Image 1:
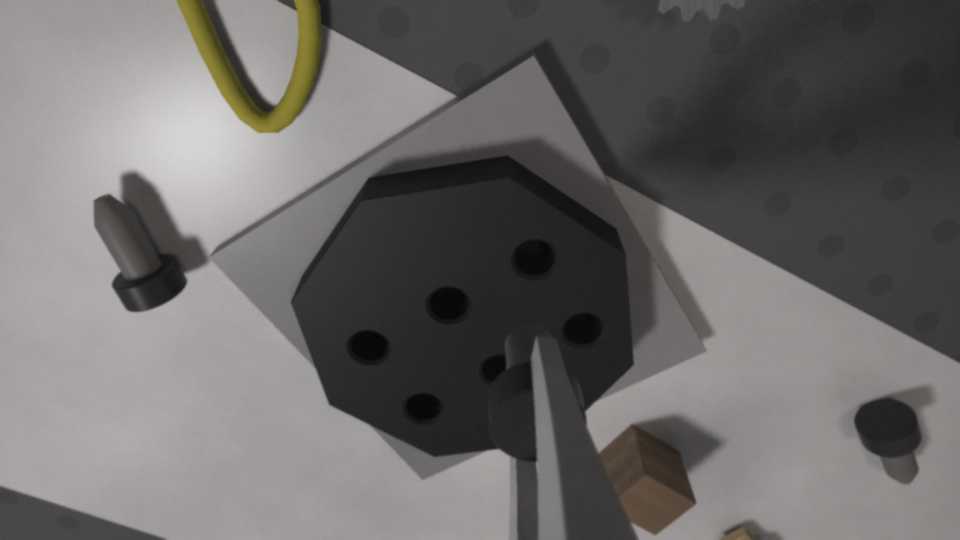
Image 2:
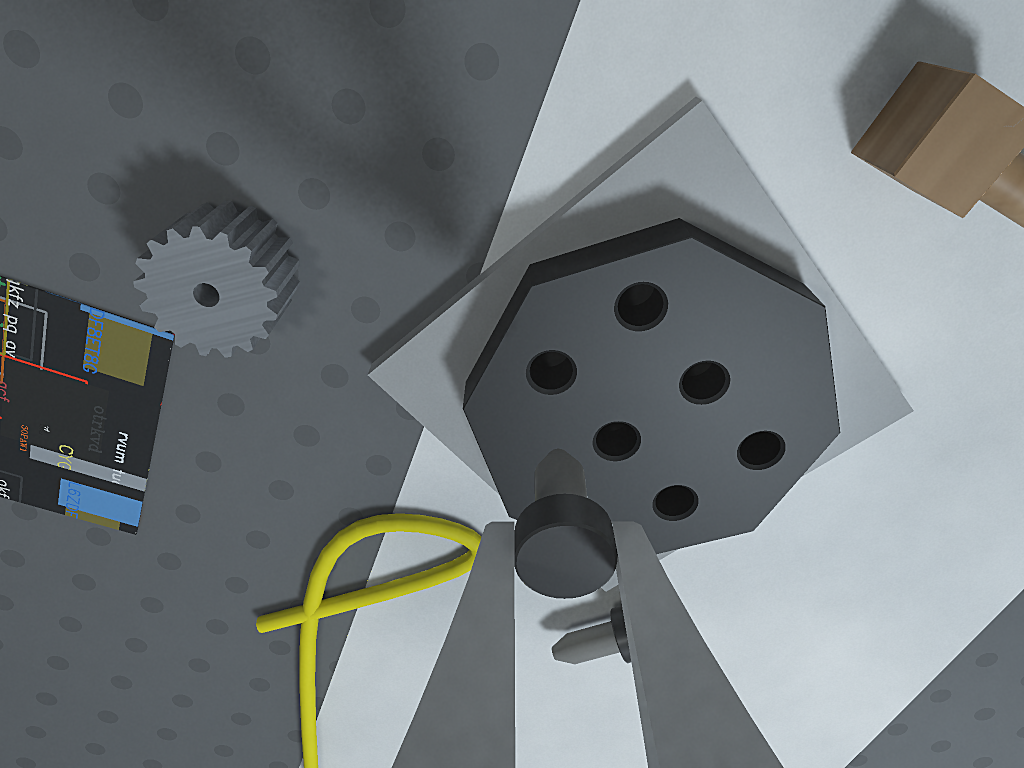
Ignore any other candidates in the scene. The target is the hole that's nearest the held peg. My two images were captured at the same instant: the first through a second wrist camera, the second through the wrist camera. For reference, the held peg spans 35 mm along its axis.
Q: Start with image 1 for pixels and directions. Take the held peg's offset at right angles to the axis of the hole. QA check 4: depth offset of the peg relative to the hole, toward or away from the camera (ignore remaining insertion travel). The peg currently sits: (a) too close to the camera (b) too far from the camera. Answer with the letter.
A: a
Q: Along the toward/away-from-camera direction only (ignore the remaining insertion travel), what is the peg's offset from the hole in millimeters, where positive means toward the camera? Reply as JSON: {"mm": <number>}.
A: {"mm": 1}
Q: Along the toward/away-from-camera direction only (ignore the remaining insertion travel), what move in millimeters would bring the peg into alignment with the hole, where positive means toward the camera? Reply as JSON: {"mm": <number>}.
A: {"mm": -1}
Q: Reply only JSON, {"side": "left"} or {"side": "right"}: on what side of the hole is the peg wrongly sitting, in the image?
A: {"side": "left"}
